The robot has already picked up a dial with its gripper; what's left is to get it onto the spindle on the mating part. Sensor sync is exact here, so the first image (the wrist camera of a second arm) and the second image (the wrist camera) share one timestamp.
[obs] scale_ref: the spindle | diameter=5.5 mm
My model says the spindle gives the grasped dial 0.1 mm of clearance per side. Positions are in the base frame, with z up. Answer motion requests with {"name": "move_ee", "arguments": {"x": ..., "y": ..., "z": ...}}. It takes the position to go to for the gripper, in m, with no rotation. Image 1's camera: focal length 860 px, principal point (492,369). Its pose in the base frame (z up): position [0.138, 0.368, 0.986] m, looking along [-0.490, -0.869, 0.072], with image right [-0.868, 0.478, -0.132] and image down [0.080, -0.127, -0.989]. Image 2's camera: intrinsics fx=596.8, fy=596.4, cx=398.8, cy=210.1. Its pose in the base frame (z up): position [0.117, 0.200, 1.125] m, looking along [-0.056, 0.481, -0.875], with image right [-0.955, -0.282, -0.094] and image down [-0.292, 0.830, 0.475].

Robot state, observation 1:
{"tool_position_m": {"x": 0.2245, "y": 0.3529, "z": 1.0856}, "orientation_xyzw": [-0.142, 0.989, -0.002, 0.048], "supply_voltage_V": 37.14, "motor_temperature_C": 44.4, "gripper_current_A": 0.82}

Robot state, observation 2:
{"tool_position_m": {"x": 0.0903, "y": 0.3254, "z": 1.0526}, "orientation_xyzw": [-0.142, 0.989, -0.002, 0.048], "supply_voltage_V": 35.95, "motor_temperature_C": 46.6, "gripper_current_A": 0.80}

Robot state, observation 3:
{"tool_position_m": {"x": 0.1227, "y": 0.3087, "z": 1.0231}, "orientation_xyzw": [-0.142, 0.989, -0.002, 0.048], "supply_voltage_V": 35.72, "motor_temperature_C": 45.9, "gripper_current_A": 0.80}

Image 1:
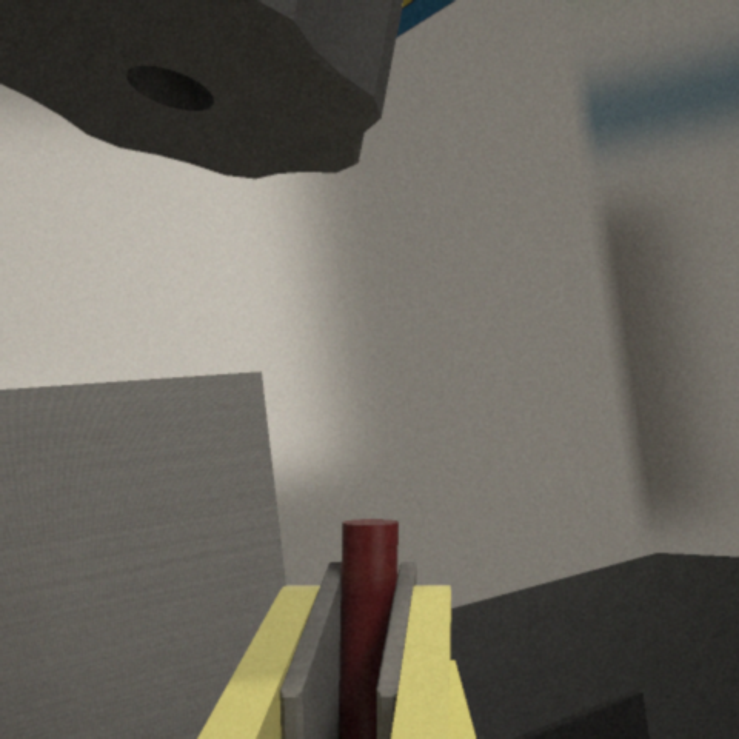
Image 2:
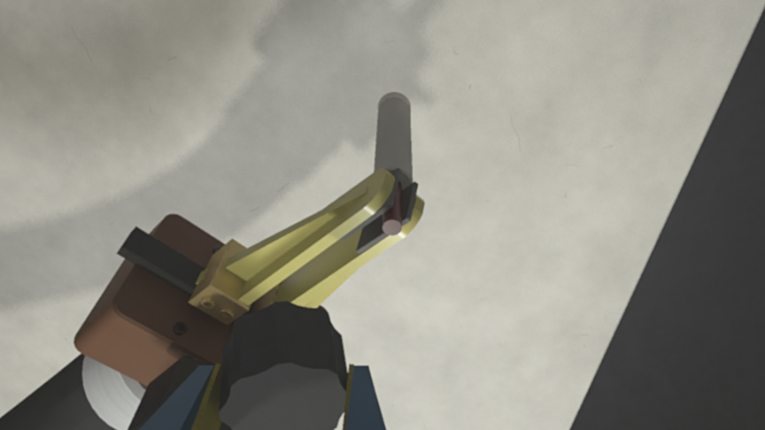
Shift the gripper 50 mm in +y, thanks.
{"name": "move_ee", "arguments": {"x": 0.1227, "y": 0.3587, "z": 1.0231}}
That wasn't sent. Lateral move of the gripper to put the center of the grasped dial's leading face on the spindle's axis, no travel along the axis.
{"name": "move_ee", "arguments": {"x": 0.1002, "y": 0.2893, "z": 1.0218}}
